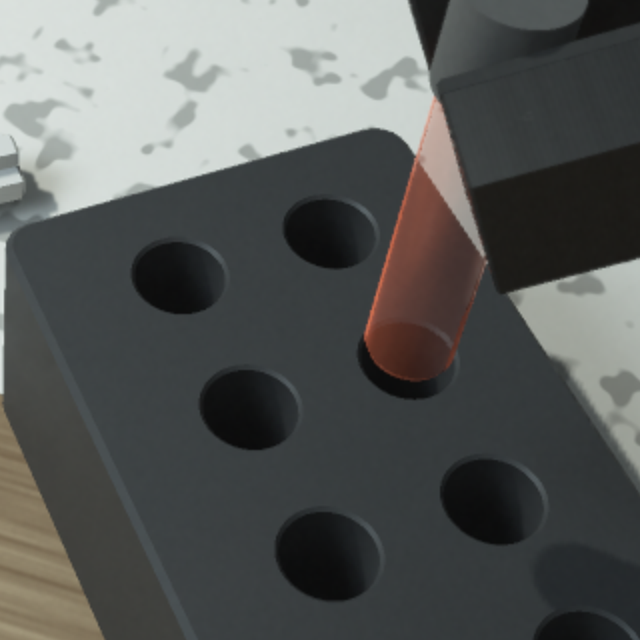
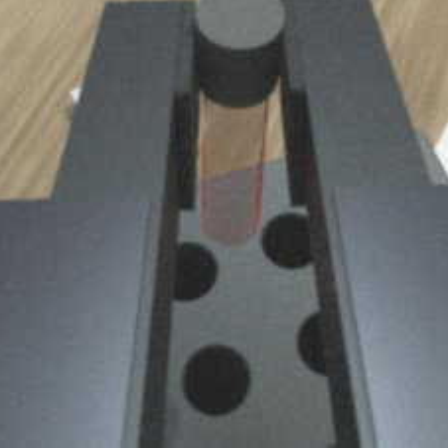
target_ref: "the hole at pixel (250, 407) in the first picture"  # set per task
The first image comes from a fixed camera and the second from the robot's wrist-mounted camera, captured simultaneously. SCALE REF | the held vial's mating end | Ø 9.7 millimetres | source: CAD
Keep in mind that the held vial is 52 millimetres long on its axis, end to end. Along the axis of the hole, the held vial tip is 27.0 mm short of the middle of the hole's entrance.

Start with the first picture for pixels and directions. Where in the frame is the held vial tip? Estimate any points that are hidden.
[408, 348]

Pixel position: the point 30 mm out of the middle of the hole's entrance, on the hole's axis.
[278, 254]

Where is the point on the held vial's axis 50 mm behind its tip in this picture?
[517, 4]

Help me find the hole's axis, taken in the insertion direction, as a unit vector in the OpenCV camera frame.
[0.00, 0.66, 0.75]

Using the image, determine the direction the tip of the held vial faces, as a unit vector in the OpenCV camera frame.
[-0.05, 0.70, 0.71]

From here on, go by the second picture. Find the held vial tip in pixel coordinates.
[230, 221]

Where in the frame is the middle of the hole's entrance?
[291, 240]

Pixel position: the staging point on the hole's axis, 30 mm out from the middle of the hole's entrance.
[294, 146]

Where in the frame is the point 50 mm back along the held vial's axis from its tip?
[239, 25]

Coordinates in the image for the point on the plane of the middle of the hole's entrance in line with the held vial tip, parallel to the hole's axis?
[234, 303]

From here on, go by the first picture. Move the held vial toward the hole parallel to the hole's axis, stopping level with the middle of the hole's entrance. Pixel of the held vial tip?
[371, 482]

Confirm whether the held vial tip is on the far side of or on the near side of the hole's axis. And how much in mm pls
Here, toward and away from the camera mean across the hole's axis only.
near side, 6 mm

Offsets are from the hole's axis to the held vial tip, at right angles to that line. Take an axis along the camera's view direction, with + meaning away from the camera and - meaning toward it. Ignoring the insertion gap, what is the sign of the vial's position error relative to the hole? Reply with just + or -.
-

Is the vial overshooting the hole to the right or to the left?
right

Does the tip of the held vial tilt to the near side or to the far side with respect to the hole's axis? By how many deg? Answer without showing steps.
near side, 3.5°

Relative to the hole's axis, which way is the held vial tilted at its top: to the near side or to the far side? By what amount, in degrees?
far side, 3.5°

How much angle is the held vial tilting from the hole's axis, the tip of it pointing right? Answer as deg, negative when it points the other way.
-1.7

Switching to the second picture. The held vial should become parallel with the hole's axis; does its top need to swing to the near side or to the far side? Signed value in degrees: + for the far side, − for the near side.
+2.8

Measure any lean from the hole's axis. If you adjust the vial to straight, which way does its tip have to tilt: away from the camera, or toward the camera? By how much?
Toward the camera, 2.8 degrees
